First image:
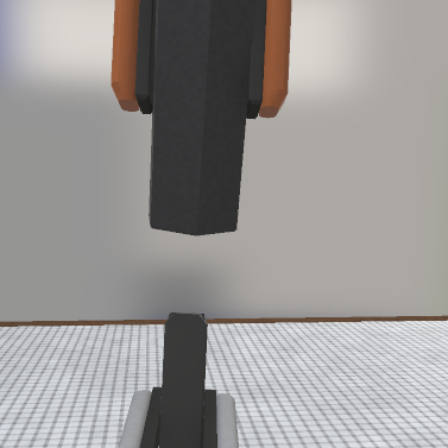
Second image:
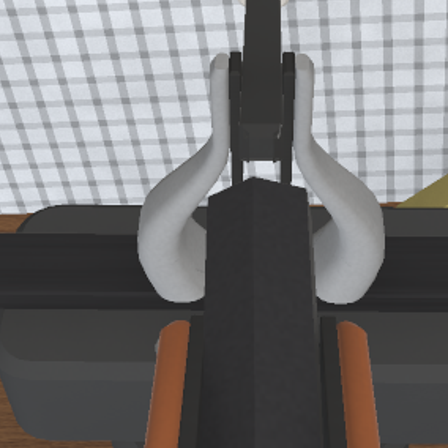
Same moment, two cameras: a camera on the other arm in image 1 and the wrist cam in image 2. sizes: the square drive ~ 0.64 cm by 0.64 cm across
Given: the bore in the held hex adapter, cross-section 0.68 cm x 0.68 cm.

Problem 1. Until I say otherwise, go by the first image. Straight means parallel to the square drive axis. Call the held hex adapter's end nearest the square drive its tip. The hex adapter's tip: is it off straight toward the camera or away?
Away, by 20°.

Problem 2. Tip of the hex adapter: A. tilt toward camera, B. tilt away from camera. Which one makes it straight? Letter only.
A

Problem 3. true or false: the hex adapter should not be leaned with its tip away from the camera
true
